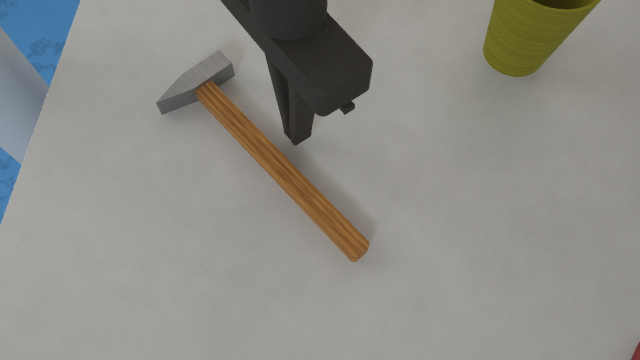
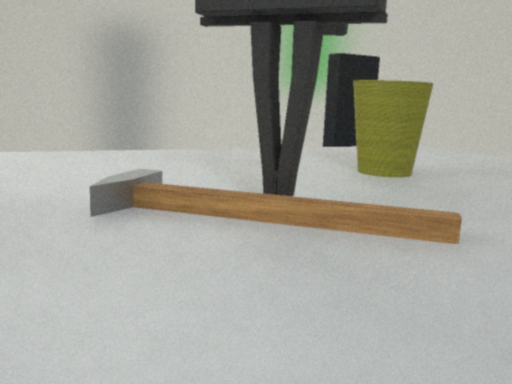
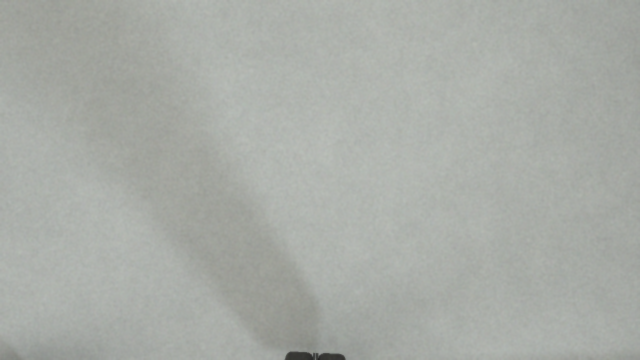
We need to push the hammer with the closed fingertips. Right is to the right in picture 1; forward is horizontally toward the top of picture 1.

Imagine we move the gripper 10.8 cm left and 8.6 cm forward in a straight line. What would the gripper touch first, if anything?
The hammer
